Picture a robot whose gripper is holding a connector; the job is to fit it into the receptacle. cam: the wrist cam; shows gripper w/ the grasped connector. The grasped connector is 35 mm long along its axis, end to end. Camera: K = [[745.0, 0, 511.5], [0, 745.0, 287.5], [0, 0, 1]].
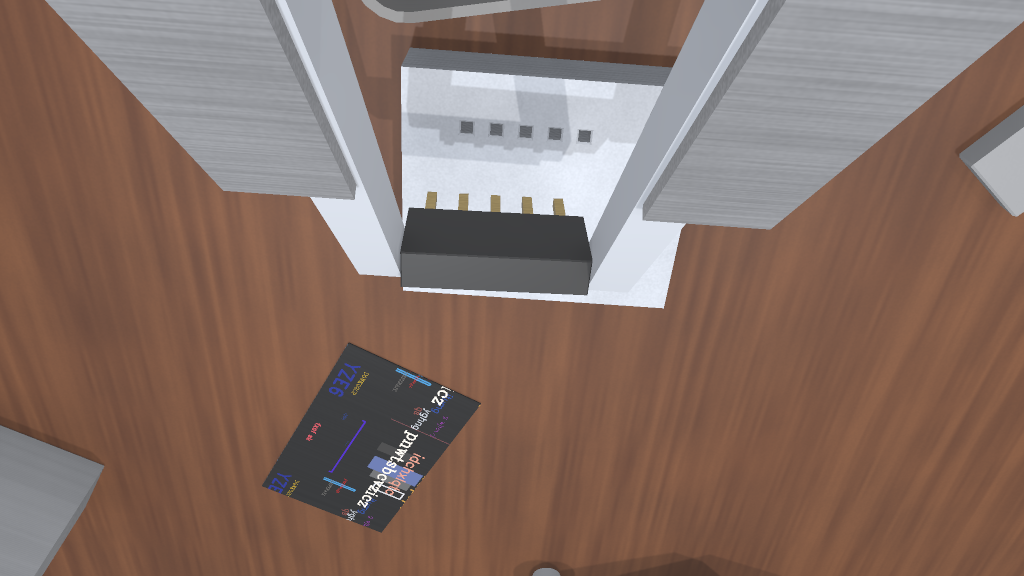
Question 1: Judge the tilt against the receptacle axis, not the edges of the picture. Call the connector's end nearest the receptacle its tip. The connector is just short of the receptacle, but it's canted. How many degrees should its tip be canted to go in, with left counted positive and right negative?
-2°

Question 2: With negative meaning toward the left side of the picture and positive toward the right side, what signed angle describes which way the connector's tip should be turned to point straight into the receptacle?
+2°

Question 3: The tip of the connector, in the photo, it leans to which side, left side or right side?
left

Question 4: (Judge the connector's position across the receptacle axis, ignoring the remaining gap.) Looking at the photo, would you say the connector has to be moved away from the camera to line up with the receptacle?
No

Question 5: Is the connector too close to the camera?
No.

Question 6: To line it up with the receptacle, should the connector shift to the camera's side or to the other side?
the camera's side

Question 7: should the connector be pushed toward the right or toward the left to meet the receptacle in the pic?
toward the right
